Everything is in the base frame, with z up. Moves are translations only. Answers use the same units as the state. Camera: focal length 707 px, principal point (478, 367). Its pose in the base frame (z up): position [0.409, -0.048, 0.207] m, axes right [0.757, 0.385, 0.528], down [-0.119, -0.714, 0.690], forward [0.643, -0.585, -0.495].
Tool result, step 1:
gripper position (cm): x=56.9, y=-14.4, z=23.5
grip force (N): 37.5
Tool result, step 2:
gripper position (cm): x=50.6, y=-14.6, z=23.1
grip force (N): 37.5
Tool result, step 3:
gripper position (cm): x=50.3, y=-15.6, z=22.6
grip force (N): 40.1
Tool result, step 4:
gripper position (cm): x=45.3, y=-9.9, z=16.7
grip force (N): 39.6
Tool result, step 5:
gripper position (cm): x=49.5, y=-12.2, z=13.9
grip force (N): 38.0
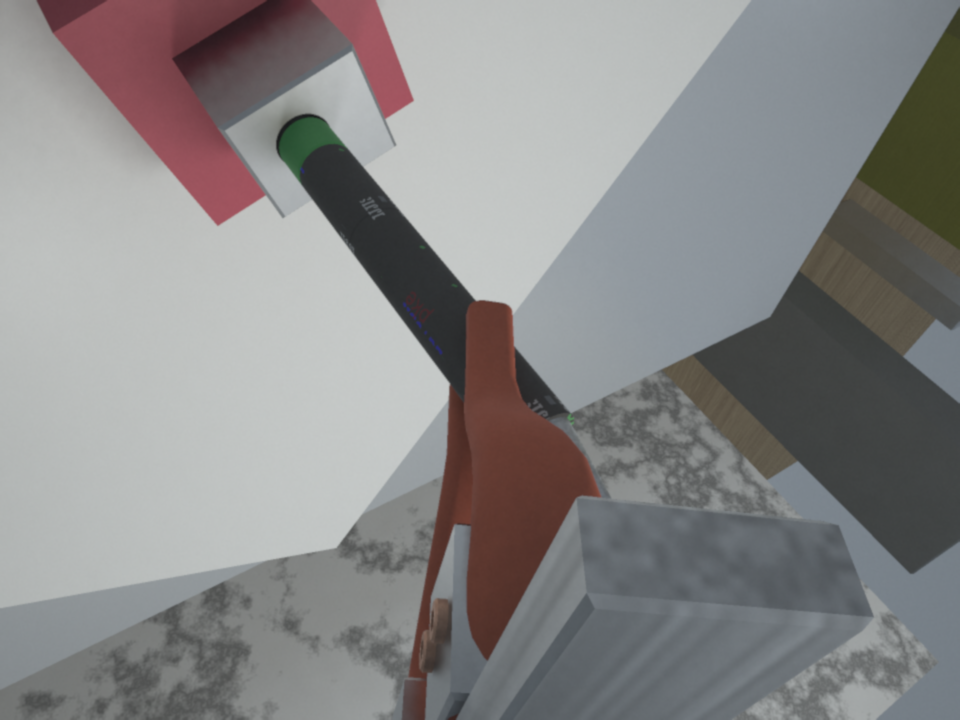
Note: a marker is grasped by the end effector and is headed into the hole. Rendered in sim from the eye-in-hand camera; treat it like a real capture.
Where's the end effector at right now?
x=49.5, y=-12.2, z=13.9
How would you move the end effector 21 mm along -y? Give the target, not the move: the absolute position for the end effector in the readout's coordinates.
x=49.5, y=-14.3, z=13.9
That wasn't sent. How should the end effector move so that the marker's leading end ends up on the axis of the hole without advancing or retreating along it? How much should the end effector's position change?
x=0.0, y=0.0, z=0.0
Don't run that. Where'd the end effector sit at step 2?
x=50.6, y=-14.6, z=23.1
